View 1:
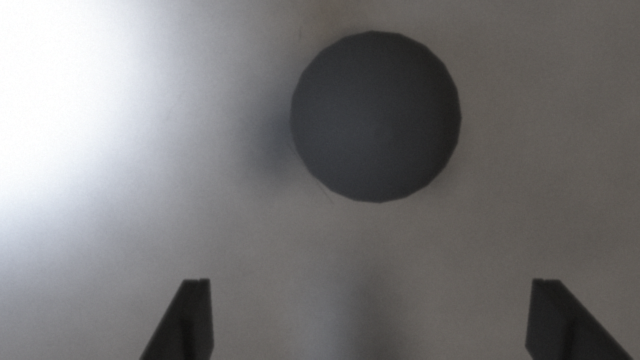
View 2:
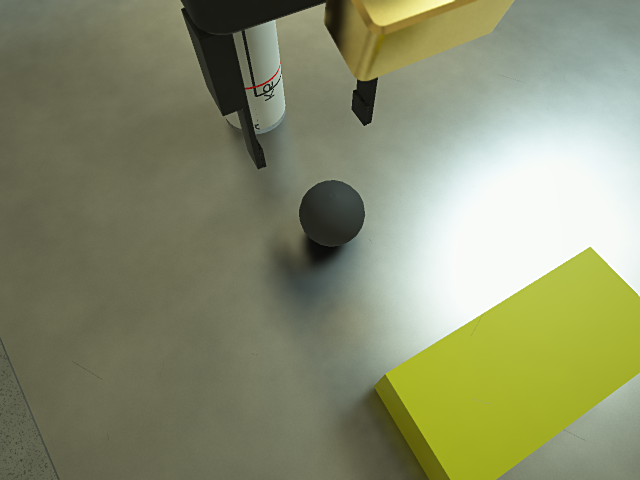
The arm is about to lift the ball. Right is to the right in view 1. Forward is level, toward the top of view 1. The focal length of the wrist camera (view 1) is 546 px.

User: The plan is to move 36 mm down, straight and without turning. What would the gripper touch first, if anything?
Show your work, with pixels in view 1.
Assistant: Path of the gripper's tip: (369, 312) to (359, 248)
Height above the table: 61 mm to 25 mm
Nothing is in the way.
Answer: Nothing
